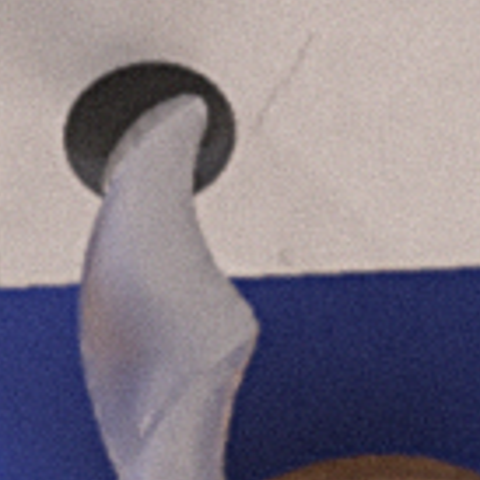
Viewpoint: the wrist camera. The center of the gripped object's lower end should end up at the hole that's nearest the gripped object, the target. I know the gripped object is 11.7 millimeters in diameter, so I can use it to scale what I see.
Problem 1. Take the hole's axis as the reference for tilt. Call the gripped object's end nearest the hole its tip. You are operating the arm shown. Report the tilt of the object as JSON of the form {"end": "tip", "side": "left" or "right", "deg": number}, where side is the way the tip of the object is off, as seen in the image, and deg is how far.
{"end": "tip", "side": "right", "deg": 6}
